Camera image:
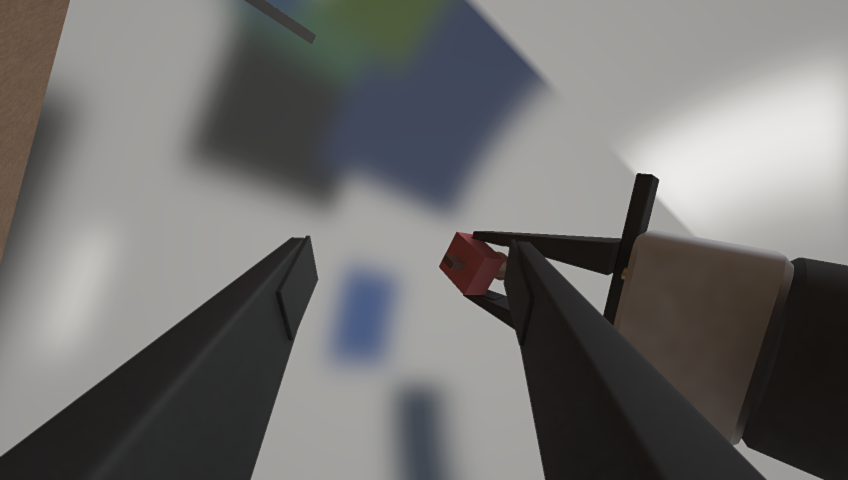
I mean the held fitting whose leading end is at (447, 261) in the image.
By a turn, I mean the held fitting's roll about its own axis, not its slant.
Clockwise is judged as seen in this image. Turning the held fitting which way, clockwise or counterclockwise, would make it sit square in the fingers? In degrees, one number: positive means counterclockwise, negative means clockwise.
20

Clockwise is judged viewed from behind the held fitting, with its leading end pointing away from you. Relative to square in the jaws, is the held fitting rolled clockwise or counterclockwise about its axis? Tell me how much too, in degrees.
Counterclockwise, 20°

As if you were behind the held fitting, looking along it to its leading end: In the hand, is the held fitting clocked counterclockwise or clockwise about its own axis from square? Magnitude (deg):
Counterclockwise, 20°

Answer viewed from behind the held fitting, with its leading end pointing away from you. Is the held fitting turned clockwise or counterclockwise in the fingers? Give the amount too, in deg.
Counterclockwise, 20°
